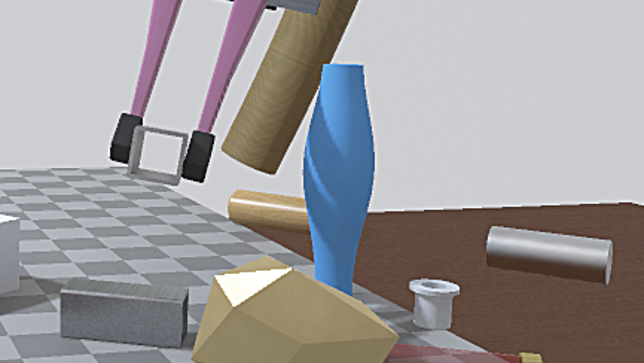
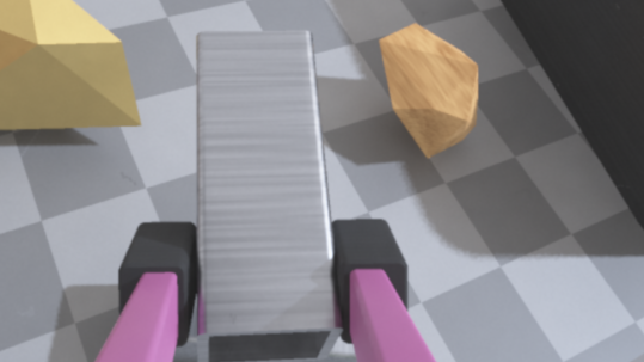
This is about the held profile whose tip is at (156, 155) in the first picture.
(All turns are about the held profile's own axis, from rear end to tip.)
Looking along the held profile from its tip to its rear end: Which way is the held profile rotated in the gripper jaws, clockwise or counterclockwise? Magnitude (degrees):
Counterclockwise, 4 degrees
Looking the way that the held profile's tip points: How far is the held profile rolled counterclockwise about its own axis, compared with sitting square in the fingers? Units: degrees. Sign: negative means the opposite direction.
-4
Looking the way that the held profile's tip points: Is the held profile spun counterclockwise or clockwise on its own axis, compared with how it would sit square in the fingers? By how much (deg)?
Clockwise, 4 degrees
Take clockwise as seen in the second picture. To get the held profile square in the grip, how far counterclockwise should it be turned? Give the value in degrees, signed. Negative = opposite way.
4
